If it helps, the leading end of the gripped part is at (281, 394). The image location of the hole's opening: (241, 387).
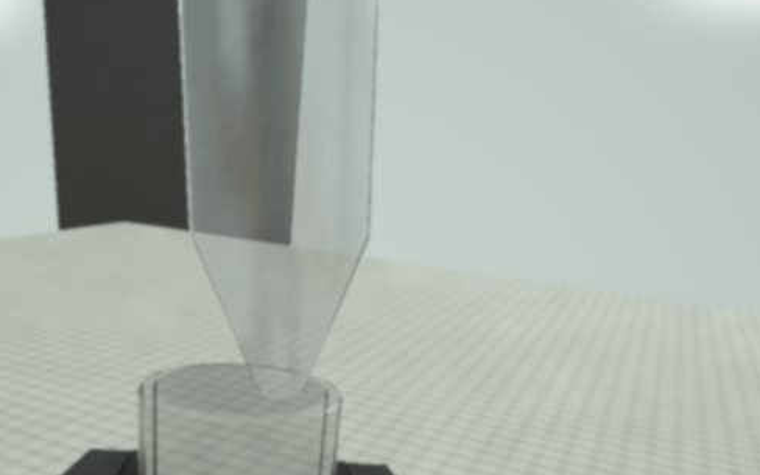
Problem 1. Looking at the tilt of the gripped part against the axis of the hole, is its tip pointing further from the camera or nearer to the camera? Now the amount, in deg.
0.8° nearer
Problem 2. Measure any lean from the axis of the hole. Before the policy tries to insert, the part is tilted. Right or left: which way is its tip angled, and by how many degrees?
Right, 3.9 degrees
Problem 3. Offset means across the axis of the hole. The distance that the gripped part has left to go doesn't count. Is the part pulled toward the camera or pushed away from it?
pulled
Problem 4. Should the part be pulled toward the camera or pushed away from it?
pushed
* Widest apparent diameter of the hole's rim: 176 px
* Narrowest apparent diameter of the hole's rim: 48 px
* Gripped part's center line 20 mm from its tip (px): (280, 235)
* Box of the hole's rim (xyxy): [152, 365, 328, 415]
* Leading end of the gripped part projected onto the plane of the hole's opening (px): (280, 399)
